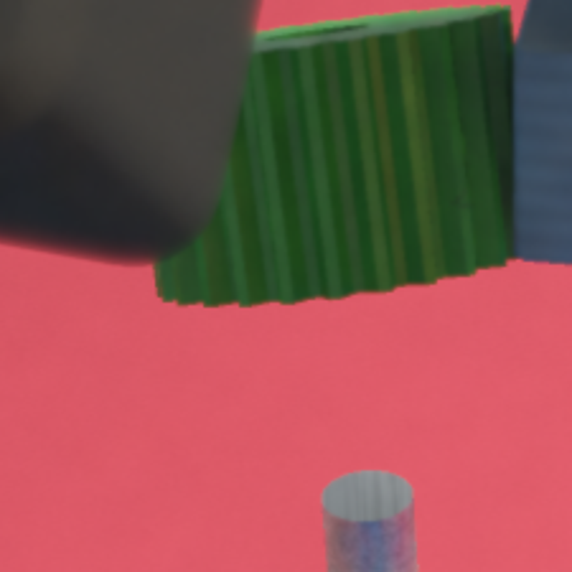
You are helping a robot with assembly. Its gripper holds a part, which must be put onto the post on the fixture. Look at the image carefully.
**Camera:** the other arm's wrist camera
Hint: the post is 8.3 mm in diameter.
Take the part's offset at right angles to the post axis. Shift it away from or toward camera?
Away
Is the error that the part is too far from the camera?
No
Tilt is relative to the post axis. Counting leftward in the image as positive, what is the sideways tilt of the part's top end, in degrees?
3°
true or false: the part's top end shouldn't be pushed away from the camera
true
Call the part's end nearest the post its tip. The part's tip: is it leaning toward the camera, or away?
toward
